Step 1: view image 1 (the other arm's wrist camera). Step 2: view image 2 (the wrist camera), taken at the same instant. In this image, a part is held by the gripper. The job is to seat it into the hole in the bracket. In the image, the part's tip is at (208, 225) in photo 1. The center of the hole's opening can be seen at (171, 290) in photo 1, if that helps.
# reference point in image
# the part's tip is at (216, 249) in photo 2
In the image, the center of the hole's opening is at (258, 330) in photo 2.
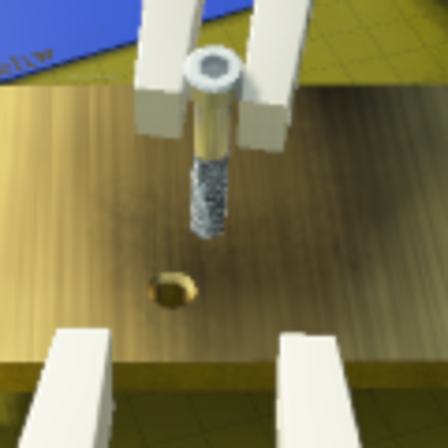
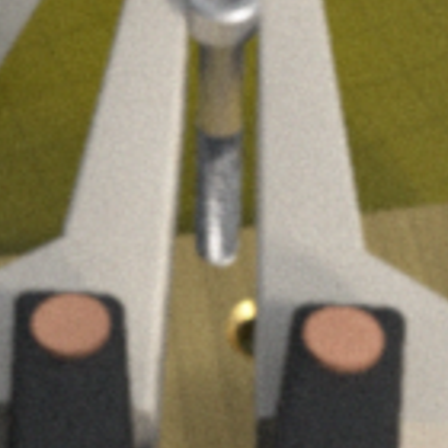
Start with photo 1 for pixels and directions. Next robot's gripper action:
Tilt the part's tail end 10° away from the camera, pivoting on its bottom. Shift the part 4 mm left and 1 mm away from the camera. Then guide it straight in.
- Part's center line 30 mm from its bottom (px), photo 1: (214, 68)
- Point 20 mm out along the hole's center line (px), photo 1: (177, 180)
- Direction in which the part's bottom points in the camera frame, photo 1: [0.04, 0.58, 0.81]
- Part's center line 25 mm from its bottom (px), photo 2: (221, 42)
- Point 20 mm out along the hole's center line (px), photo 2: (262, 216)
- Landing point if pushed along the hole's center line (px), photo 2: (216, 324)
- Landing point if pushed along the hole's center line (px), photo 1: (202, 297)

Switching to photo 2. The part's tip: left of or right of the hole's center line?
Left
